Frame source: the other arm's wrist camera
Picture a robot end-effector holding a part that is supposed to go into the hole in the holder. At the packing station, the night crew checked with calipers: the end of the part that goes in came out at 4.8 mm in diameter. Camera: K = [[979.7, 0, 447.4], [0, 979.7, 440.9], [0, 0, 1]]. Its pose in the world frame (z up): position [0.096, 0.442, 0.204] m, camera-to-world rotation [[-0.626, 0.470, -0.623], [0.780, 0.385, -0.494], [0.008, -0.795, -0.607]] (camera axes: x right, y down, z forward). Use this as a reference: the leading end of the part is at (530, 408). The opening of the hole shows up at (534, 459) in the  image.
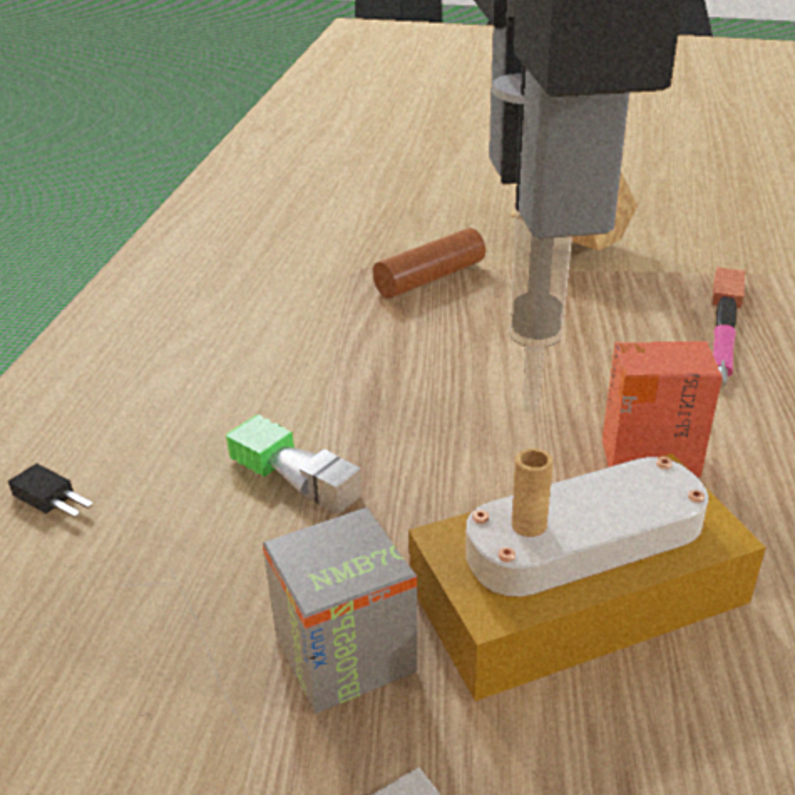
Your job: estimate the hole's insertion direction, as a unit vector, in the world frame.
[0.00, 0.00, -1.00]
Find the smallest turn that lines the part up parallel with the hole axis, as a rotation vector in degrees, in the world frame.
[0, 0, 0]
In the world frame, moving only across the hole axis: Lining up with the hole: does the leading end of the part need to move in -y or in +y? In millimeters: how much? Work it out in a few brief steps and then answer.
Move right ≈ 1.9 mm, along [-0.53, 0.85, 0.00]
Move away from the camera ≈ -6.5 mm, along [-0.85, -0.53, 0.00]
y: 1.9 × 0.85 + -6.5 × -0.53 = 5.1 mm
Final answer: 5.1 mm +y
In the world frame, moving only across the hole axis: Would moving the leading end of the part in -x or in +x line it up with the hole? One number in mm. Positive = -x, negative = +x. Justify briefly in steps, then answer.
Move right ≈ 1.9 mm, along [-0.53, 0.85, 0.00]
Move away from the camera ≈ -6.5 mm, along [-0.85, -0.53, 0.00]
x: 1.9 × -0.53 + -6.5 × -0.85 = 4.5 mm
Final answer: -4.5
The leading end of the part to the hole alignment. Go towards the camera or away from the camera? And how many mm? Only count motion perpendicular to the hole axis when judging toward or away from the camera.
6.5 mm towards
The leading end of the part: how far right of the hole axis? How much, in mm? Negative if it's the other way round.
-1.9
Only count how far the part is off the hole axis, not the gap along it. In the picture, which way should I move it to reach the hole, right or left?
right
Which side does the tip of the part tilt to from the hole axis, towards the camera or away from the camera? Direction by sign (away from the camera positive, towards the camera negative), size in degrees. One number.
0
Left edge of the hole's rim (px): (520, 458)
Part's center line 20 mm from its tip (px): (535, 338)
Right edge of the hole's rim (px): (548, 460)
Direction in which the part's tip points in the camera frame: [-0.01, 0.79, 0.61]
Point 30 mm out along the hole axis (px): (542, 355)
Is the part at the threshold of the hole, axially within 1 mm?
No
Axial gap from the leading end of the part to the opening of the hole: 10.6 mm
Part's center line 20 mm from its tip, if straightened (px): (535, 338)
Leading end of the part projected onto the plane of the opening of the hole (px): (527, 442)
